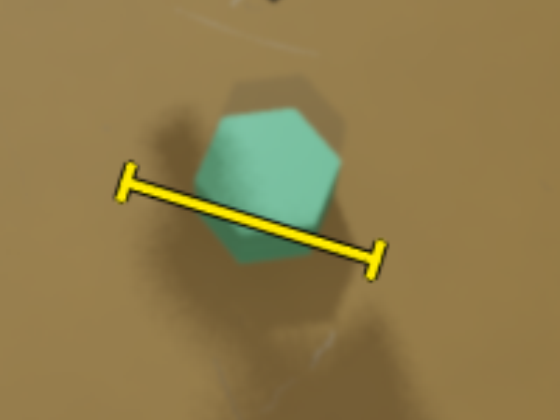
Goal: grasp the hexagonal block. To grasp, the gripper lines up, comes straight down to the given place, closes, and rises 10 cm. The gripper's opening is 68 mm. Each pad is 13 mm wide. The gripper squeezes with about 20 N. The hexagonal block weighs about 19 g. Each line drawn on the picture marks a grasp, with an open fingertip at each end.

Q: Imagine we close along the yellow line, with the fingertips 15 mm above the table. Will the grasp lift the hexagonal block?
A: Yes
